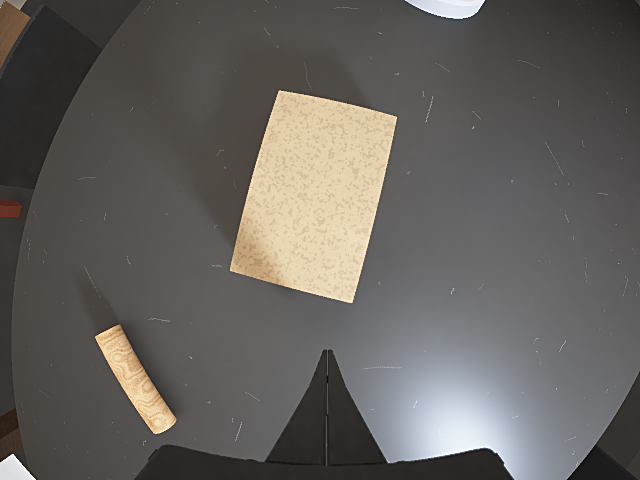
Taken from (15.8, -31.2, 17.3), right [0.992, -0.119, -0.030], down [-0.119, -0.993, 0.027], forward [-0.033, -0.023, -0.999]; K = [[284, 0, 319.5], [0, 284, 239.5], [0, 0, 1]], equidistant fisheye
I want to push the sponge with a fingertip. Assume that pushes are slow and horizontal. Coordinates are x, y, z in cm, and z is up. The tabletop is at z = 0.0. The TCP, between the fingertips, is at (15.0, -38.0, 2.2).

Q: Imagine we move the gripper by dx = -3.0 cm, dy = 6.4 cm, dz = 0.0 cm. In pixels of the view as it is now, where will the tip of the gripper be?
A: (260, 249)

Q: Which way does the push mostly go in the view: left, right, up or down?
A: up

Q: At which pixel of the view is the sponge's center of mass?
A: (315, 194)

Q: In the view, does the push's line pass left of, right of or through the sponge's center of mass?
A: Left of it

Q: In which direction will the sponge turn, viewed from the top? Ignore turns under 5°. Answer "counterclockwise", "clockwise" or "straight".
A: clockwise
